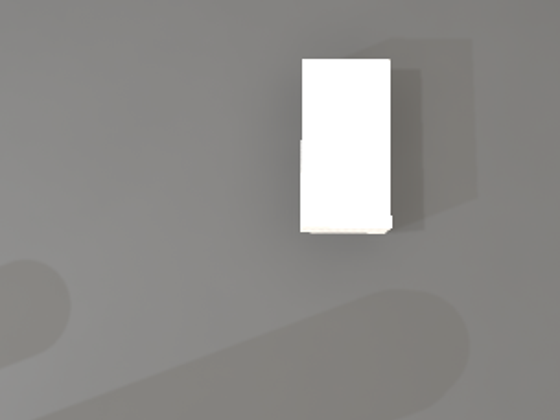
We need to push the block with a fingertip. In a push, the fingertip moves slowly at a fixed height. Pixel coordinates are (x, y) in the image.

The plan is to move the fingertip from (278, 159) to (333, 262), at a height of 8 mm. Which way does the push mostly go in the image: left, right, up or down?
down

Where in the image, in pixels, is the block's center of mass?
(344, 147)

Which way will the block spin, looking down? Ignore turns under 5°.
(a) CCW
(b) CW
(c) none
a
